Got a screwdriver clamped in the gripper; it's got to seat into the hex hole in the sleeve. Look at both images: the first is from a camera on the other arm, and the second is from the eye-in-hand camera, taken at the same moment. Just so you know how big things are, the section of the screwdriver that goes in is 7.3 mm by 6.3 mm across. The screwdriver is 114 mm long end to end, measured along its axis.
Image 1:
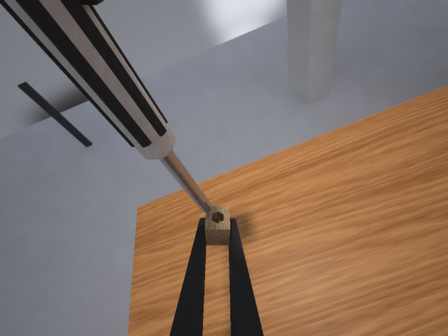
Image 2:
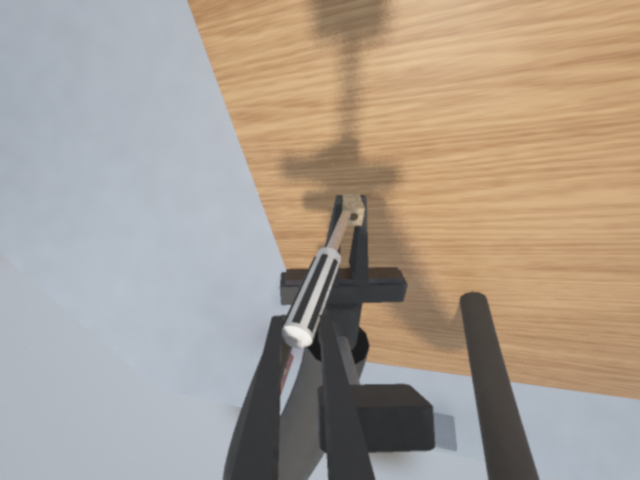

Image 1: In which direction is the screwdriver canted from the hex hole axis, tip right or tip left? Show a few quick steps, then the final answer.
Tip at (207, 208)
50 mm back along its center line: (162, 150)
If it were straight, that would be at (202, 144)
The difference has a component of 41.0 px left
At about 2.39 px/mm, that's 41.0 / 2.39 = 17.2 mm
Its rear end leans asin(17.2 / 50) = 20° that way, so its tip points right
So: right
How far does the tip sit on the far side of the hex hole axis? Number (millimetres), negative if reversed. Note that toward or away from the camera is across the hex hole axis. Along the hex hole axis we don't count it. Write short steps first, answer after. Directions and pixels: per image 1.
Image 1: tip at (207, 208), hex hole at (217, 217)
Image 2: tip at (346, 213), hex hole at (353, 217)
Let g be the gap along the axis, d the offset away from image 1's camera, and s the offset to the right in image 1
s ≈ -6.3 mm
In image 1 it looks 5.4 mm out along the axis: 0.49 g + 0.87 d + 0.05 s = 5.4
In image 2 it looks -4.2 mm out along the axis: 0.57 g - 0.79 d + 0.24 s = -4.2
Solving: g = 2.5 mm, d = 5.2 mm
So: 5.2
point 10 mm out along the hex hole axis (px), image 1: (217, 208)
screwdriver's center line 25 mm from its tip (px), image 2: (339, 232)
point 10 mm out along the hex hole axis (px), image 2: (356, 224)
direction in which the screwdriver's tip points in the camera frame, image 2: [0.29, -0.60, 0.75]
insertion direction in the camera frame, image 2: [-0.06, -0.62, 0.78]
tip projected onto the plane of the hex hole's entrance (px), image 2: (346, 211)
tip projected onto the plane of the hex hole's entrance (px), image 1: (207, 210)
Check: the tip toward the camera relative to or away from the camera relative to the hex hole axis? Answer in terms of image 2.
toward
